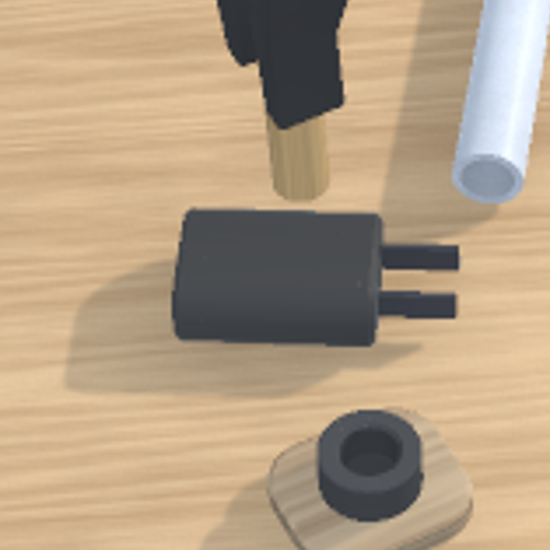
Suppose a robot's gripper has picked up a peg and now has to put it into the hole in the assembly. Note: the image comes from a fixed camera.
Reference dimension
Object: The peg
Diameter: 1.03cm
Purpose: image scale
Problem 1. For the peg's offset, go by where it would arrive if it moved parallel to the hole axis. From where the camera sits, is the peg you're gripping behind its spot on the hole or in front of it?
Behind

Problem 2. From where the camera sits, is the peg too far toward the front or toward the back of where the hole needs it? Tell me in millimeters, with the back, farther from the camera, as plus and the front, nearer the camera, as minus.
+23.2 mm
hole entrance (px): [369, 449]
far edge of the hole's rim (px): [367, 425]
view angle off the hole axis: 38 deg
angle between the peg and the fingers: 5 deg
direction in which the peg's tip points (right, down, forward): [0.07, 0.70, 0.71]
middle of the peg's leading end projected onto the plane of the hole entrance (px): [313, 356]
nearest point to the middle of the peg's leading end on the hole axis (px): [360, 275]
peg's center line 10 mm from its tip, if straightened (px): [298, 142]
